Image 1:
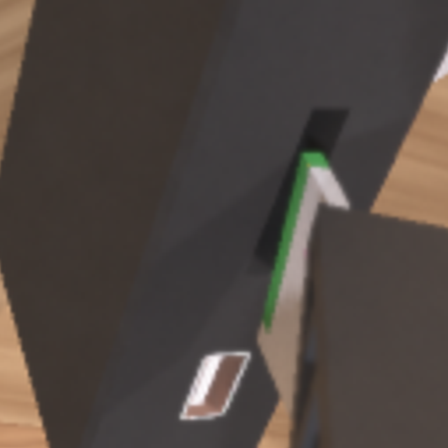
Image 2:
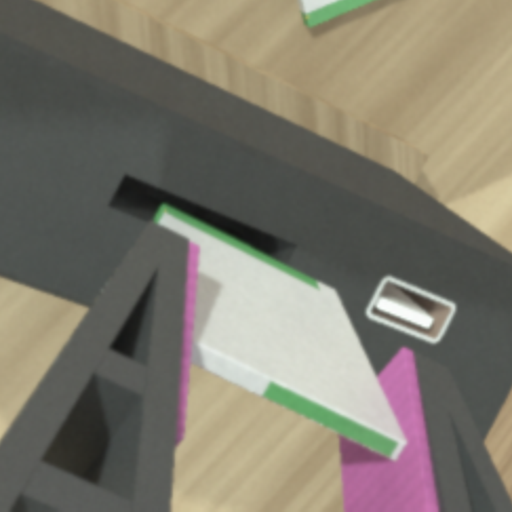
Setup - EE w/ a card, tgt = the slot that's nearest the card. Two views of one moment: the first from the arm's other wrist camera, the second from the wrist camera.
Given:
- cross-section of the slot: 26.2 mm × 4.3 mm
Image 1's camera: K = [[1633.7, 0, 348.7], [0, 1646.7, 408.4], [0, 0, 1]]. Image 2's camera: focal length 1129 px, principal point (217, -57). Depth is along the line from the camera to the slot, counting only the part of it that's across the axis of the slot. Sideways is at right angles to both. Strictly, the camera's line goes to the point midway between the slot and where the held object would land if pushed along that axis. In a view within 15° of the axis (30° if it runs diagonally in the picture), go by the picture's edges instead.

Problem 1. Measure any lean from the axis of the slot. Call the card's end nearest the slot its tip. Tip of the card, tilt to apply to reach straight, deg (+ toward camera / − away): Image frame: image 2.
12°
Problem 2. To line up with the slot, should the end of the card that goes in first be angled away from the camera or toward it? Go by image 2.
toward
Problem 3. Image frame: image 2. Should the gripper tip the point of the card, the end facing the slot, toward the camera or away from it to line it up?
Toward the camera
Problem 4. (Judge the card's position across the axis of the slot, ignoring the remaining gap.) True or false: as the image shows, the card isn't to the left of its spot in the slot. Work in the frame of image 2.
True
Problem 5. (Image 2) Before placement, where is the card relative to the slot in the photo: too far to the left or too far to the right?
It's too far to the right.
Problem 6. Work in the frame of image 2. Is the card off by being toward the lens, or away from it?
Away from the lens, 4.5 mm.
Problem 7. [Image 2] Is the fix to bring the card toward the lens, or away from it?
Toward the lens, 4.5 mm.
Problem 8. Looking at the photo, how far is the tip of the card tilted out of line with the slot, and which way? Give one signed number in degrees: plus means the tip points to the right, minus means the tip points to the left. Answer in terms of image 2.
11°
